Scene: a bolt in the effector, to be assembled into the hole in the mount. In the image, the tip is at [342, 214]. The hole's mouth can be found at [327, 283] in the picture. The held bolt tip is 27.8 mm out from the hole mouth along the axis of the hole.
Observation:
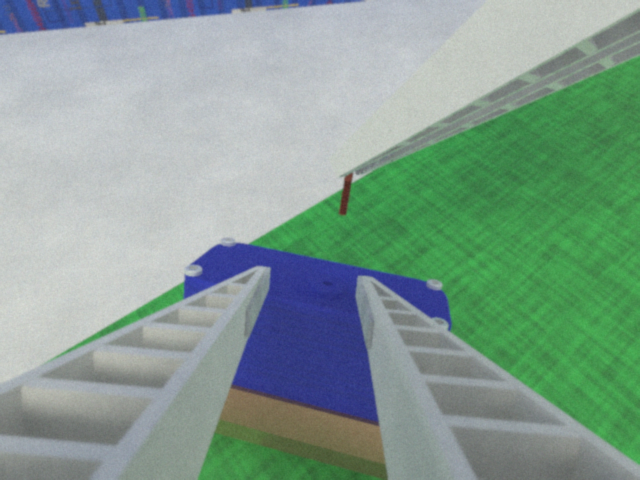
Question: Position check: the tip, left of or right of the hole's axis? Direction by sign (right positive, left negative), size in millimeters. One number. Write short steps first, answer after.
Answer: Tip at [342, 214], hole at [327, 283]
Gap along the axis ≈ 27.8 mm
Pushed straight in, it lands at [331, 283]
Its miss has a component of 3.6 px right
Scale that way ≈ 2.65 px/mm
Offset = 3.6 / 2.65 = 1.4 mm
=> 1.4
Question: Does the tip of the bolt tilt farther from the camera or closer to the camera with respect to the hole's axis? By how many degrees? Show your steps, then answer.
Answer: If it were straight, the bolt would be seen about 74° from end-on
It's seen about 74° from end-on
Its rear end leans 74 - 74 = 0°
=> 0 deg
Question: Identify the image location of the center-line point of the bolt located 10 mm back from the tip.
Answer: [347, 186]
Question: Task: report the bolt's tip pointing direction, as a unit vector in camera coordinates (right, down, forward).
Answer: [-0.14, 0.93, 0.34]
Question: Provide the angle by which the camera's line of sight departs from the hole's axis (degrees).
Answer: 65
